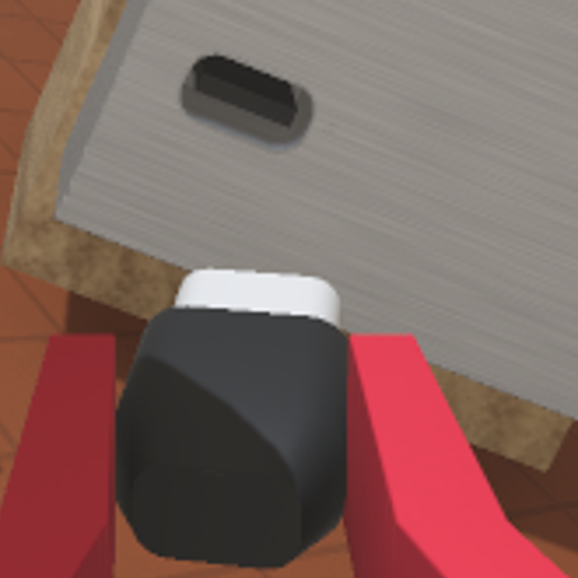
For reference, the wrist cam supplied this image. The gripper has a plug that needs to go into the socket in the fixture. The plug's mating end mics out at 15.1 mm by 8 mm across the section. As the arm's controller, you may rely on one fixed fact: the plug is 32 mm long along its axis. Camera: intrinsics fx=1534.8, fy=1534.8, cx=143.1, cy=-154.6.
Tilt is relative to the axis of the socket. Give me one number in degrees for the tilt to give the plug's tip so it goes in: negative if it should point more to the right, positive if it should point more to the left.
+10°

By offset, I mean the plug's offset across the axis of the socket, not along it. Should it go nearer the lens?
Yes

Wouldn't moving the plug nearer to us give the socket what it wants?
Yes

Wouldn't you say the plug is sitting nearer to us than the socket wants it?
No

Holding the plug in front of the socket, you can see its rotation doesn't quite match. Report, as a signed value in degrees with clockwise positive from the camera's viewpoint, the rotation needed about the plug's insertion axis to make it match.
+23 degrees

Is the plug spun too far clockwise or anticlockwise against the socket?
anticlockwise

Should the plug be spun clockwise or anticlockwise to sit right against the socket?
clockwise

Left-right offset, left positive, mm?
2.2 mm

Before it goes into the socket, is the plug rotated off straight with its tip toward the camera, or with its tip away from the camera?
It's rotated with its tip away from the camera.
